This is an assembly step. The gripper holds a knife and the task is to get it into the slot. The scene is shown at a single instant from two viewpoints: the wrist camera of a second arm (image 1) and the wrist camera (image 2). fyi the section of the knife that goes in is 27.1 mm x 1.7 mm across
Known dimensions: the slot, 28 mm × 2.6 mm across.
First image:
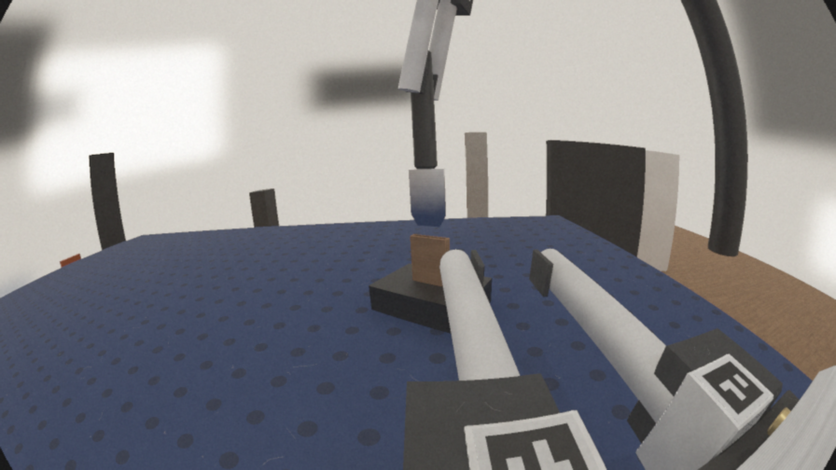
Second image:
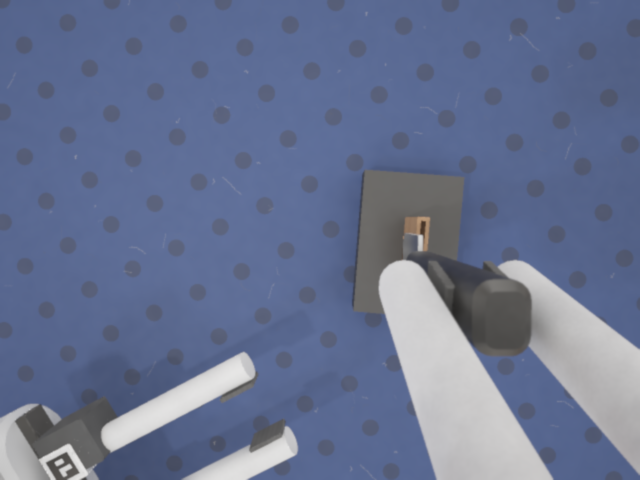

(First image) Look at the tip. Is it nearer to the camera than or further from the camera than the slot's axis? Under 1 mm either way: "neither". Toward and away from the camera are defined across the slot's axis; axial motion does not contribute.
nearer

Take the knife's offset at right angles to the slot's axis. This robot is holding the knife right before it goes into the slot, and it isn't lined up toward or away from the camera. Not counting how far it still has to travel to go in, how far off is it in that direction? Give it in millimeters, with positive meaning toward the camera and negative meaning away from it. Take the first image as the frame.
+11 mm

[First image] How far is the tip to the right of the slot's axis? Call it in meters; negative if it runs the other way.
0.000

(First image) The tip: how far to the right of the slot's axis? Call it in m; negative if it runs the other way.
0.000

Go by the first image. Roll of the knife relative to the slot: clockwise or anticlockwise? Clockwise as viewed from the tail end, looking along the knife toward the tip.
anticlockwise

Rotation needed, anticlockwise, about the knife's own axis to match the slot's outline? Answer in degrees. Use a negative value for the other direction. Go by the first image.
-4

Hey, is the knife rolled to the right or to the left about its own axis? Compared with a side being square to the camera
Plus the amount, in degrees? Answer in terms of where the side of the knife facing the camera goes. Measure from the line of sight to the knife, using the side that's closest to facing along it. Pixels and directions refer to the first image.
left, 27°
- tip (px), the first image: (428, 226)
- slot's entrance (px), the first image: (429, 236)
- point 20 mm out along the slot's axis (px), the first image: (428, 210)
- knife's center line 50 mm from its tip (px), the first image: (425, 155)
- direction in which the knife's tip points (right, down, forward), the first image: [0.05, 0.97, 0.25]
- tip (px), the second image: (403, 261)
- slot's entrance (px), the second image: (421, 249)
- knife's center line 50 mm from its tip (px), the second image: (425, 273)
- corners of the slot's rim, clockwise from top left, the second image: (420, 220), (426, 220), (421, 277), (416, 276)
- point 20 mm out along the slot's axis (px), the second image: (429, 251)
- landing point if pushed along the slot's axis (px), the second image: (400, 259)
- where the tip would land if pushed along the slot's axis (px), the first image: (429, 240)

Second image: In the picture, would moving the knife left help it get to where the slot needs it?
No

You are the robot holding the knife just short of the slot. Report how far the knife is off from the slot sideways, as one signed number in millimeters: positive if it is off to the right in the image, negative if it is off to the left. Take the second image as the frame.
-10 mm
